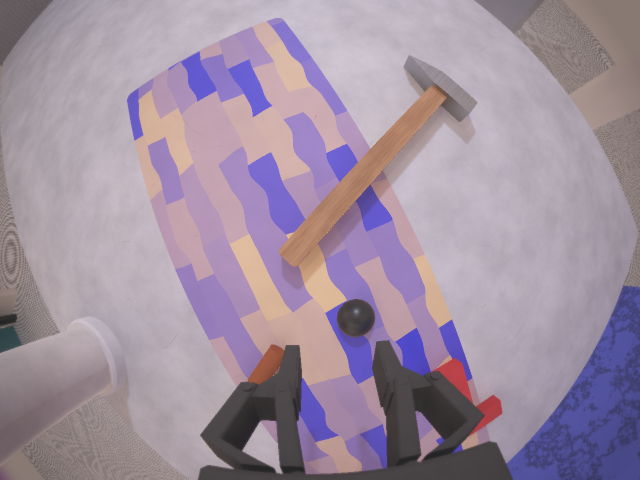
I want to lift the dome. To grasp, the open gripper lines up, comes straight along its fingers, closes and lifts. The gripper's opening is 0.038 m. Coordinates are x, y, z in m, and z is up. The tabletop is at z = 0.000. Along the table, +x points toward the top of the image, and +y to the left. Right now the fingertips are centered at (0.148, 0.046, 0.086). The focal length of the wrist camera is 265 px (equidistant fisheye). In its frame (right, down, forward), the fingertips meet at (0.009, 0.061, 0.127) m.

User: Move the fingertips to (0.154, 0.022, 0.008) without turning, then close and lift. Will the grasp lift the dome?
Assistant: Yes.

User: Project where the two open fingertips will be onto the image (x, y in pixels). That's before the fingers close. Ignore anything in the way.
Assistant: (336, 314) and (382, 311)

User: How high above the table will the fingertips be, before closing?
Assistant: 0.008 m

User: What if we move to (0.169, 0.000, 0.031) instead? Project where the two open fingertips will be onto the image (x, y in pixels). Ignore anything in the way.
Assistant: (369, 300) and (418, 296)

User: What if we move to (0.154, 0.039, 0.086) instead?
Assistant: (315, 348) and (388, 343)
